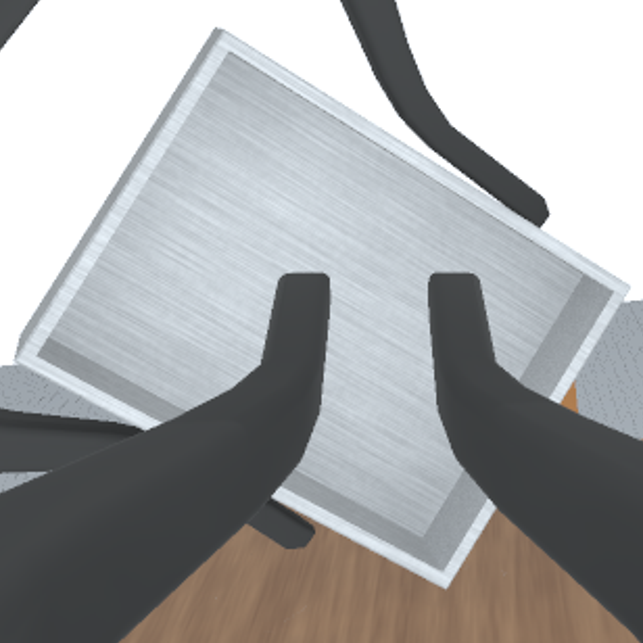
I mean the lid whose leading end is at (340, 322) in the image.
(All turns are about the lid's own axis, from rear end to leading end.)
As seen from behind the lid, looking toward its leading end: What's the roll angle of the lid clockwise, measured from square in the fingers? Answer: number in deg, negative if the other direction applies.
5.1
